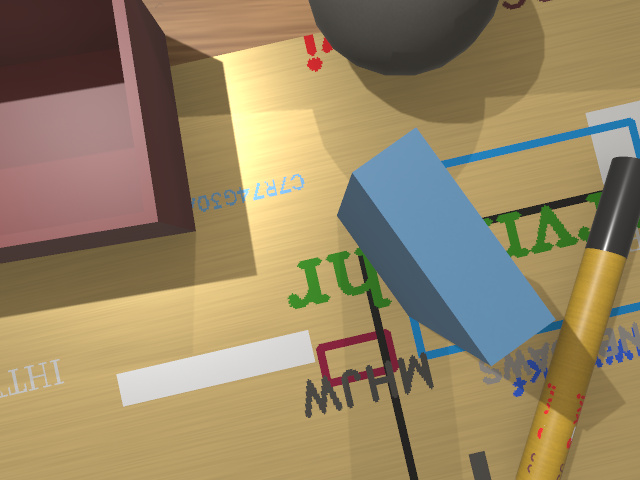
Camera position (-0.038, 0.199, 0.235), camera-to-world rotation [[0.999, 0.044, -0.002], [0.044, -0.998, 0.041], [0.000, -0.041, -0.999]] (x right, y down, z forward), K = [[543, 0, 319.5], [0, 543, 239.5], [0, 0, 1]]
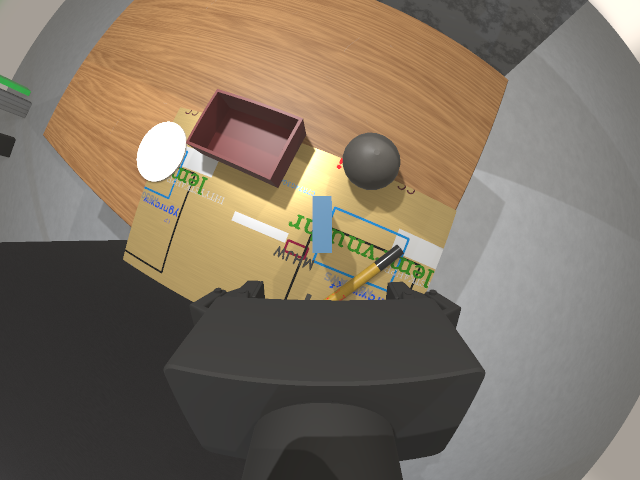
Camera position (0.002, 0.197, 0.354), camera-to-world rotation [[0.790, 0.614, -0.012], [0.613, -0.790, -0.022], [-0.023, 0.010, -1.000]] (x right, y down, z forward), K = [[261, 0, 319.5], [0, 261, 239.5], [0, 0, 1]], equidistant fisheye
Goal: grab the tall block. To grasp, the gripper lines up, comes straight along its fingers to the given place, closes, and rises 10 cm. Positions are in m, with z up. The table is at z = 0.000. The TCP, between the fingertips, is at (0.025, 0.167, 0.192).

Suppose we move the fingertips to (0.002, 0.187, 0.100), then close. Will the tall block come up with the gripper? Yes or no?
Yes

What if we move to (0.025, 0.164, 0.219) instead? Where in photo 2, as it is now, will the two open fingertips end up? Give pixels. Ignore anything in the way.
(251, 310) and (394, 311)

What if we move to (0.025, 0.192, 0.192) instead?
(288, 265) and (409, 265)

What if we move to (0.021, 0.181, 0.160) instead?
(281, 269) and (384, 269)

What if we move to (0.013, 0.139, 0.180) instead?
(233, 310) and (343, 314)

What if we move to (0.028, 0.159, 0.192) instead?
(262, 307) and (382, 309)

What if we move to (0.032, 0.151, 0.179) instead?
(264, 315) and (375, 316)

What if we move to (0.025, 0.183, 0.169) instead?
(284, 272) and (392, 273)

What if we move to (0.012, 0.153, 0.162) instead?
(250, 290) and (353, 292)
